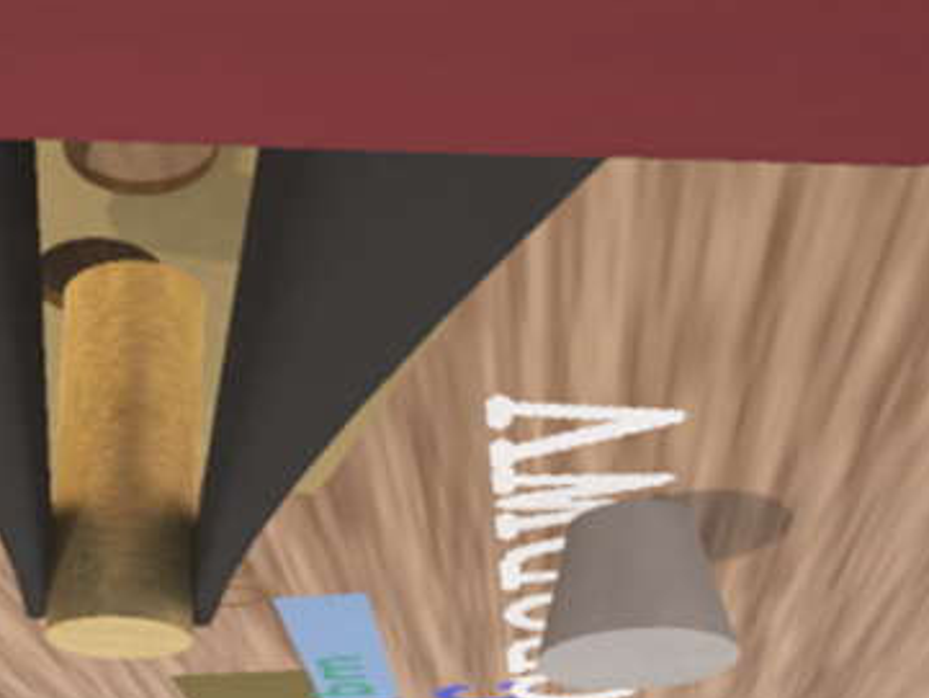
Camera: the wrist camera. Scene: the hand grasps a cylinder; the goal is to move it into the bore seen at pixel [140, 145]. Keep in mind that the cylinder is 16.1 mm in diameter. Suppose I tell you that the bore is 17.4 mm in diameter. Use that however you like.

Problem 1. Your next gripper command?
Tilt the cylinder's tail end 4° towards the camera, pivoting on its tip. Move the cylinder 11.4 mm towards the camera. Then push it straight in.

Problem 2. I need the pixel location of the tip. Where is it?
(134, 298)

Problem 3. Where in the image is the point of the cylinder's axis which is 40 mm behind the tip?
(118, 632)

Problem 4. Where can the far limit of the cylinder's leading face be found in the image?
(132, 333)

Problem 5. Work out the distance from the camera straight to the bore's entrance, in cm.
17.1 cm

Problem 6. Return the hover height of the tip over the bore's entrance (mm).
11.7 mm

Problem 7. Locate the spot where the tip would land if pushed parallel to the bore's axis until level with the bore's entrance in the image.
(138, 210)
